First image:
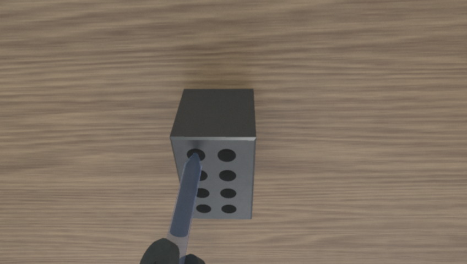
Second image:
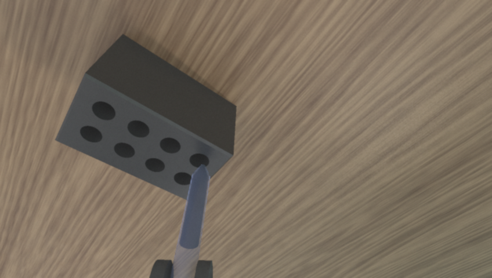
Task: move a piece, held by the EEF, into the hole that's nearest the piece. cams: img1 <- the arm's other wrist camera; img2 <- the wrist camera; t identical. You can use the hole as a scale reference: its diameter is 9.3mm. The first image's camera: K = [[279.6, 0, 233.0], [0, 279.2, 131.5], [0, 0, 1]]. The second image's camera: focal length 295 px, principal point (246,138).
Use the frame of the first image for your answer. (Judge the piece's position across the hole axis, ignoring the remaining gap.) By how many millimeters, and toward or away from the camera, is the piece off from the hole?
2.4 mm toward the camera.

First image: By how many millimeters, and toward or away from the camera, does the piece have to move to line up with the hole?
2.4 mm away from the camera.
